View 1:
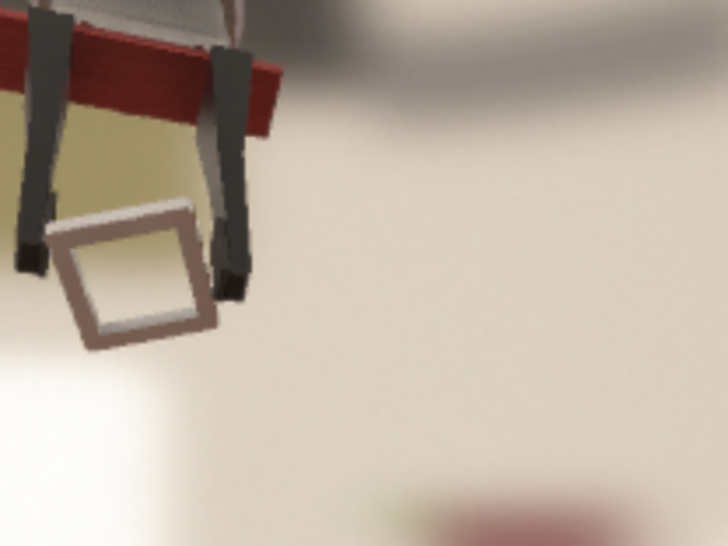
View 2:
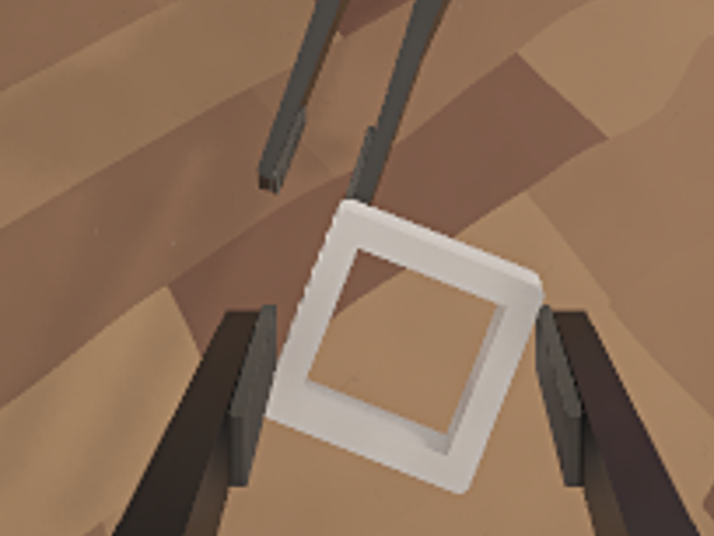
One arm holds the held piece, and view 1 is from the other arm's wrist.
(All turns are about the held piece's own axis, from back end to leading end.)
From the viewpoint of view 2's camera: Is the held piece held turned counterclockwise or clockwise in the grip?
Clockwise

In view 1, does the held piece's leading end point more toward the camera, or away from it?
Toward
